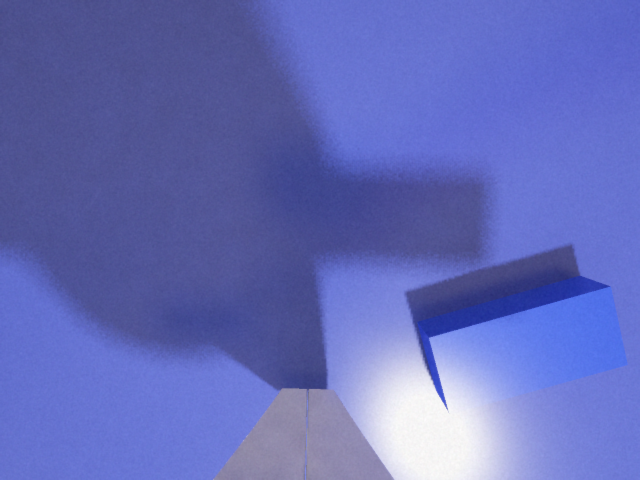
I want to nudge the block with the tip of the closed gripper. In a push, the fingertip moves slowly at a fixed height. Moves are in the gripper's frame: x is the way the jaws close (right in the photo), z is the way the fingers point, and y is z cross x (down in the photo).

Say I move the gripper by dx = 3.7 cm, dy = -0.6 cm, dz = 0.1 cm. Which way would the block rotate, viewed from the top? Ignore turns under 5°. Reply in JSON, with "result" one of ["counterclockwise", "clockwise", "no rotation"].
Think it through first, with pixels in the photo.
The push goes from [307, 397] to [451, 378].
In the photo, it goes mostly right.
The center of mass is at [517, 342]. Projected to the push's height, it's at [513, 339].
The push's line passes below the center of mass.
Pushing right, below the center of mass, turns it counterclockwise.
Answer: {"result": "counterclockwise"}
